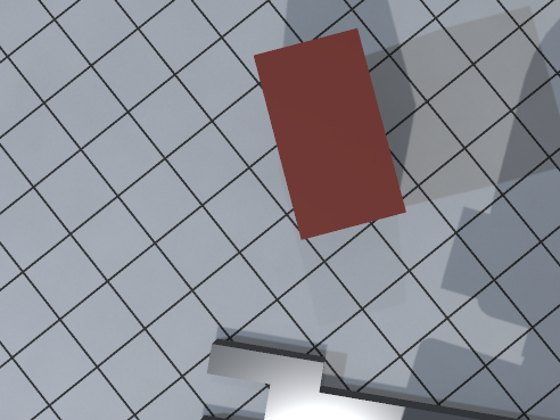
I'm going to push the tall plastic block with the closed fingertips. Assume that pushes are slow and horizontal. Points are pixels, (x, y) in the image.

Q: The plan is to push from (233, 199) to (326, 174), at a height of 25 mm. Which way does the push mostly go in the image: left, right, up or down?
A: right

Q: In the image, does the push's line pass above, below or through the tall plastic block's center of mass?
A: Below it

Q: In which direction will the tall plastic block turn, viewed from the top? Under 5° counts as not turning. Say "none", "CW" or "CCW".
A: CCW
